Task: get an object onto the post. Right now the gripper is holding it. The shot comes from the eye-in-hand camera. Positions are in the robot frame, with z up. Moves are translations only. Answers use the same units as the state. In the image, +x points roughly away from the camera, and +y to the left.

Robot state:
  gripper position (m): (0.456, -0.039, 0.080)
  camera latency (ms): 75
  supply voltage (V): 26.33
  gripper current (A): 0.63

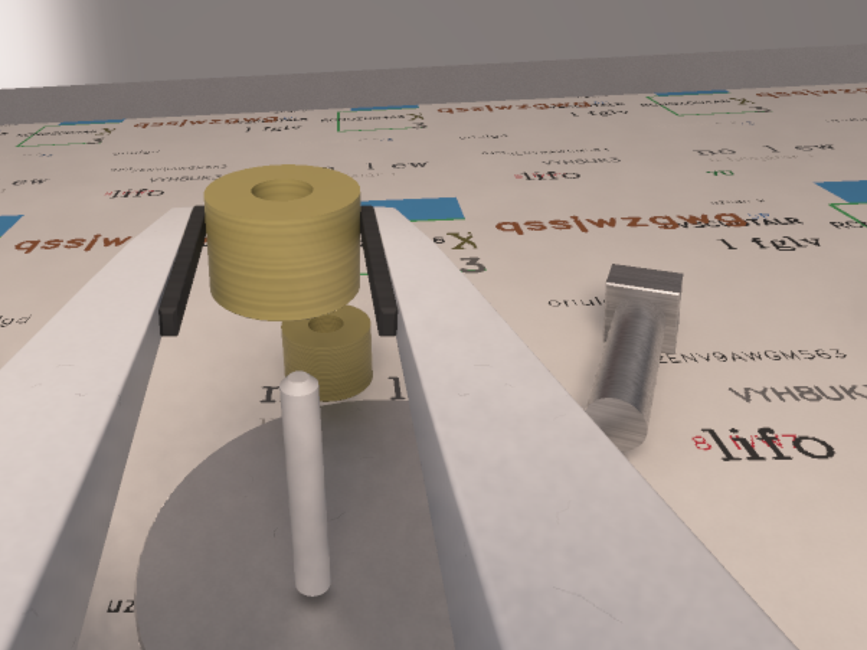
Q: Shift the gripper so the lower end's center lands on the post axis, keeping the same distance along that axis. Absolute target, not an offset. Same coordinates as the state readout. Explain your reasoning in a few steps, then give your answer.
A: Now at (0.456, -0.039, 0.080)
Move by (0.001, -0.001, 0.000)
x: 0.456 + 0.001 = 0.457
y: -0.039 - 0.001 = -0.040
z: 0.080 + 0.000 = 0.080
Final answer: (0.457, -0.040, 0.080)

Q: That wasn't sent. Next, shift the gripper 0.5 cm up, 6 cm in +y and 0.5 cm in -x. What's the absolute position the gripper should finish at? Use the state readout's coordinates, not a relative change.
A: (0.451, 0.021, 0.085)
